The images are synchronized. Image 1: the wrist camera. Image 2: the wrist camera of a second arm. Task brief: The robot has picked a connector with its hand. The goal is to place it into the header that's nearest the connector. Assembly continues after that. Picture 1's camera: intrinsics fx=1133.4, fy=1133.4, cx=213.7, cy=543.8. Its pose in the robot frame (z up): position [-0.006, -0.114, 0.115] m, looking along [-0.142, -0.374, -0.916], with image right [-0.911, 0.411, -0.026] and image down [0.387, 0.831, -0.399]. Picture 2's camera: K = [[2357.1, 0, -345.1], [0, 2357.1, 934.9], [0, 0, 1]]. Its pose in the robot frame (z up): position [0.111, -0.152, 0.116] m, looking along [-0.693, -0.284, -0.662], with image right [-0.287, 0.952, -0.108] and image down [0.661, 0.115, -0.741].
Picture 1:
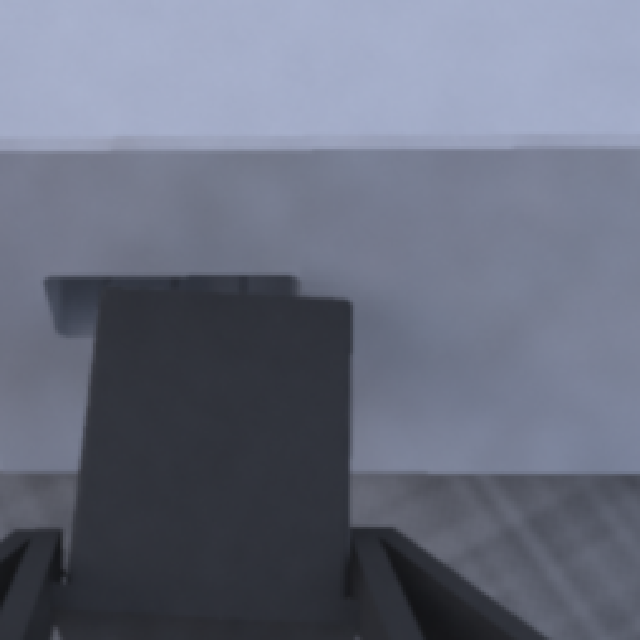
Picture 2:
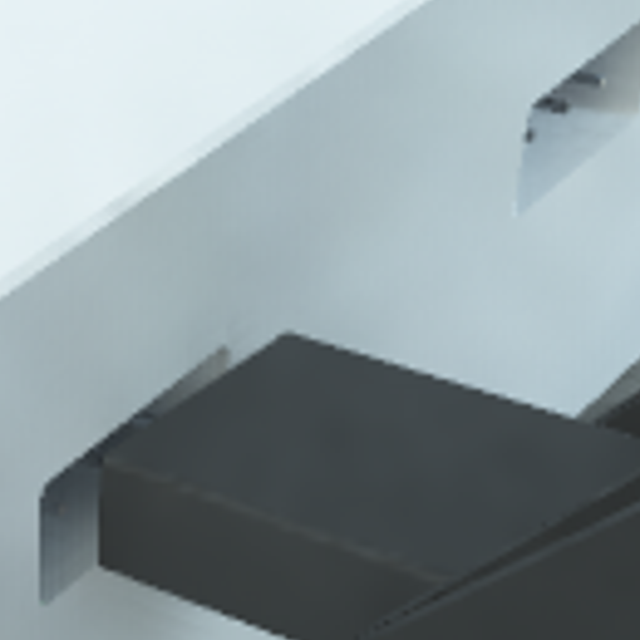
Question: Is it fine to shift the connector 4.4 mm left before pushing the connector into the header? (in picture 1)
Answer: Not yet. Swing the connector's rear end 2 degrees right, pivoting on its leading end. Then make that move, and guide it straight in.
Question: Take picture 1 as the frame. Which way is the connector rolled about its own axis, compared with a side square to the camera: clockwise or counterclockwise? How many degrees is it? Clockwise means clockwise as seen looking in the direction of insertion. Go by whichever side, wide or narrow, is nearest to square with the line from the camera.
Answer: counterclockwise, 1 degree
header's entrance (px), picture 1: (174, 307)
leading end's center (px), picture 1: (225, 320)
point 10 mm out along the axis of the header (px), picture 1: (170, 408)
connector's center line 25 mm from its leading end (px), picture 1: (207, 591)
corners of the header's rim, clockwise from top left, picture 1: (41, 275), (301, 274), (297, 337), (57, 337)
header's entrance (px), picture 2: (135, 473)
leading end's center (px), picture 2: (192, 446)
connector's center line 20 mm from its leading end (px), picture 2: (468, 541)
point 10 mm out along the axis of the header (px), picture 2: (271, 517)
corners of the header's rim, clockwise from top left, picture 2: (39, 488), (229, 340), (222, 460), (39, 611)
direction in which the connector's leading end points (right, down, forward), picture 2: [-0.71, -0.41, 0.57]
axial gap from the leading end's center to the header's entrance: 1.4 mm
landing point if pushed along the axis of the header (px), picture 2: (173, 440)
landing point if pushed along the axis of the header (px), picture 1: (225, 306)
